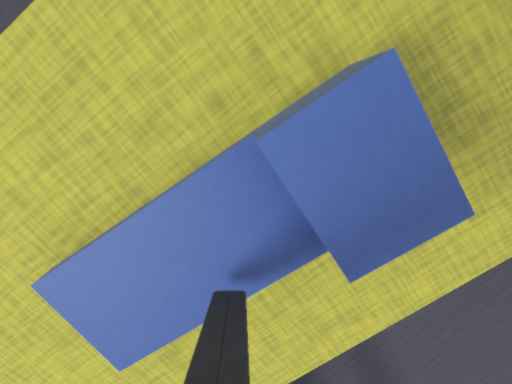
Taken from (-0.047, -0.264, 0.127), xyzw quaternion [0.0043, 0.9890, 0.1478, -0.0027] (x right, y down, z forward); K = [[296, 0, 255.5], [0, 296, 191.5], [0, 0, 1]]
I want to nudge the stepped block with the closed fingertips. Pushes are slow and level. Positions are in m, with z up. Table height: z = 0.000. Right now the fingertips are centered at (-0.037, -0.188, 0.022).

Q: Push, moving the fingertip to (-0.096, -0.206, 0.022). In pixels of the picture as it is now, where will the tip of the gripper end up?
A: (376, 253)

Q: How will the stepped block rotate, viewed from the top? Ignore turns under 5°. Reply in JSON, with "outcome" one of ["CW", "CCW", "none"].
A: {"outcome": "none"}
